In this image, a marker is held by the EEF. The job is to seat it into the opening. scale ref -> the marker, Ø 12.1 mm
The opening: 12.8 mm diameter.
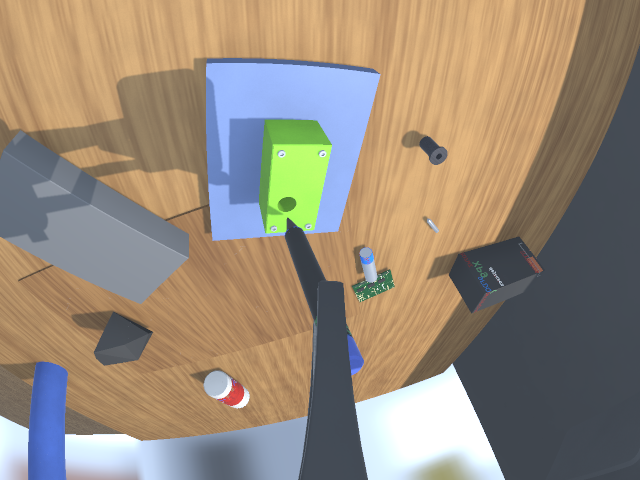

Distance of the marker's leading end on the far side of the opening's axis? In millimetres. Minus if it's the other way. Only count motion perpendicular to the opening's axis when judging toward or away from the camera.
8.1
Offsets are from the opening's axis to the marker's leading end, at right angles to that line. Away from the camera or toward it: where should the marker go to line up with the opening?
Toward it
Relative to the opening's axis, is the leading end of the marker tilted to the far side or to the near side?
far side
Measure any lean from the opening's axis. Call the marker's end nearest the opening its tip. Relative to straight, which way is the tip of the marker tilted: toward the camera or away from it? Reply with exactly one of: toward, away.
away
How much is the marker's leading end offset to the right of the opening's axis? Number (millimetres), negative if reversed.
-2.1
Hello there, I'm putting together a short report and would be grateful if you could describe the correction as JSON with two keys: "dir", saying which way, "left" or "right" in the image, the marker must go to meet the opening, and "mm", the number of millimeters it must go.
{"dir": "right", "mm": 2.1}
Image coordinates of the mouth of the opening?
(286, 204)
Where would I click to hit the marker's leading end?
(287, 218)
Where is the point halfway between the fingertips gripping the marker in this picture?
(327, 302)
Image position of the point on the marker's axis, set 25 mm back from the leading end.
(294, 236)
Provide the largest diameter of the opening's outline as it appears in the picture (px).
19 px
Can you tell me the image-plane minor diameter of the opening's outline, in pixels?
15 px
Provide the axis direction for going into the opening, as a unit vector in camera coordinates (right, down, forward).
[-0.27, -0.71, 0.66]
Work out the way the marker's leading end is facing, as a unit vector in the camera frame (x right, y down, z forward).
[-0.26, -0.49, 0.83]
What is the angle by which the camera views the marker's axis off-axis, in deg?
28°
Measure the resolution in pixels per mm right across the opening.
1.5
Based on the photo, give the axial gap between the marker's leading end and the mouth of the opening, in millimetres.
4.1 mm
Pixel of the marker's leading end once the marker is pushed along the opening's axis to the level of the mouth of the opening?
(286, 214)
